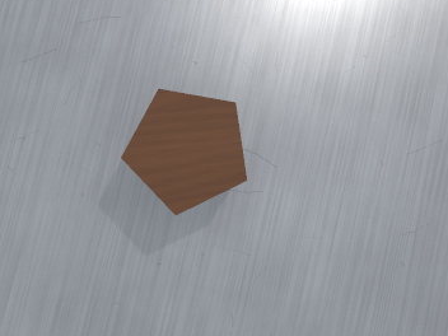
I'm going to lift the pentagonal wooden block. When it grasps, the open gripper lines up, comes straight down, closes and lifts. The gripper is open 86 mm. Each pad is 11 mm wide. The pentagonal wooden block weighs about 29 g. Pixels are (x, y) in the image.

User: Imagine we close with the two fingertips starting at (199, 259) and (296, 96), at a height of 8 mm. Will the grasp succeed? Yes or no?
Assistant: No
